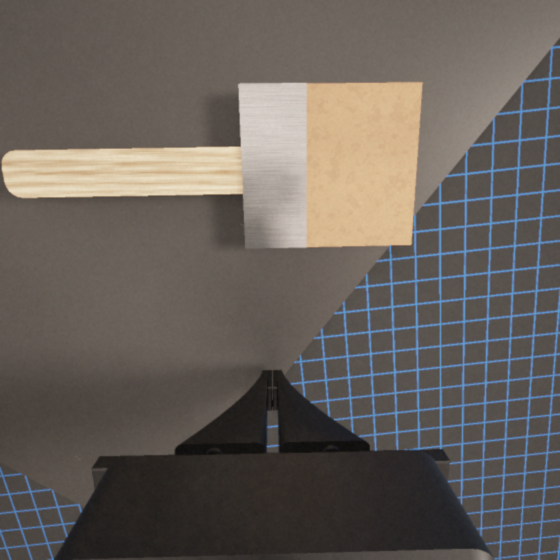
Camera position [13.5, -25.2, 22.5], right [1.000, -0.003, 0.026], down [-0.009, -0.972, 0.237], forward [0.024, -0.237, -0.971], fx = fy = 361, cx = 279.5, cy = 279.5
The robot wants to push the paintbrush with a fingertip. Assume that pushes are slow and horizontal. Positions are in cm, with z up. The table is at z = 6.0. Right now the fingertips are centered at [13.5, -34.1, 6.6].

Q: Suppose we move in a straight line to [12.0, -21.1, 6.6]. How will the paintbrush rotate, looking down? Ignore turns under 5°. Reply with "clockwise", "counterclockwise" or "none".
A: clockwise

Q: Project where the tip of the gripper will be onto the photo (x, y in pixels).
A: [231, 84]
